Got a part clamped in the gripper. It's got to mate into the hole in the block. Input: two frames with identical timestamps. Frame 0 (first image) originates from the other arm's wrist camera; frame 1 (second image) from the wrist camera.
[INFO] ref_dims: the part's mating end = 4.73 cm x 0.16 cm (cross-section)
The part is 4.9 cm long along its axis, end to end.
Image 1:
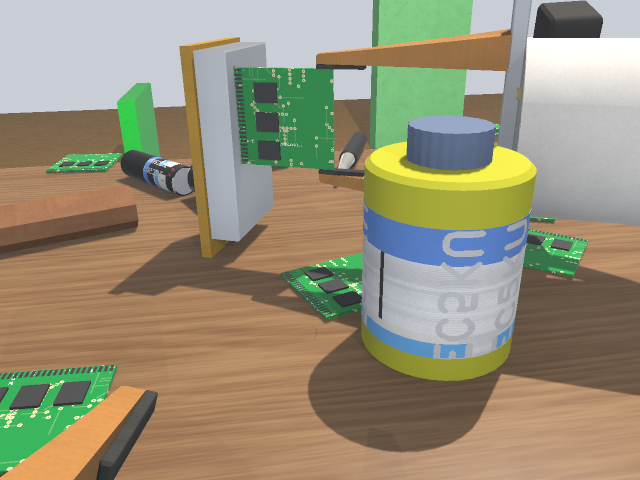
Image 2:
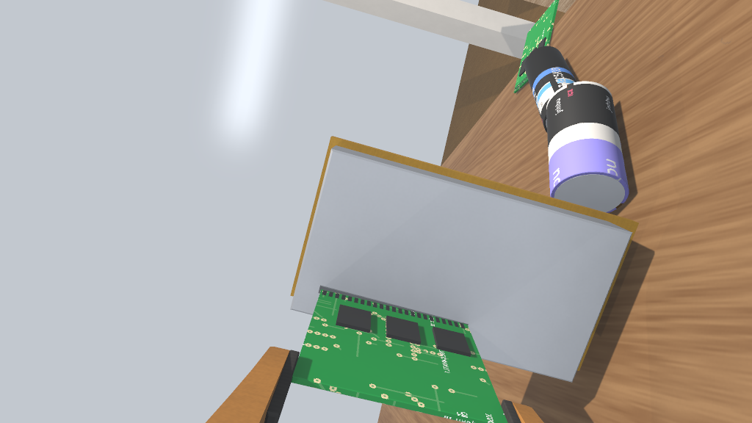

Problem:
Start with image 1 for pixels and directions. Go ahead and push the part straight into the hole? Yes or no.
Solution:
Yes. It's lined up and straight, so push it straight in.
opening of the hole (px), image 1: (237, 116)
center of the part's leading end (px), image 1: (238, 116)
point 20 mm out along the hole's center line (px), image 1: (276, 118)
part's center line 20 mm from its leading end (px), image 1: (276, 118)
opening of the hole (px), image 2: (393, 308)
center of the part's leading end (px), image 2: (394, 309)
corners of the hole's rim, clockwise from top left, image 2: (320, 285), (468, 324), (465, 331), (318, 293)
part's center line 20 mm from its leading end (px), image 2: (396, 339)
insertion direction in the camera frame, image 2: [0.00, -0.20, 0.98]
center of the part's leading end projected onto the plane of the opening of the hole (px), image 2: (394, 308)
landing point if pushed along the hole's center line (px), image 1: (237, 116)
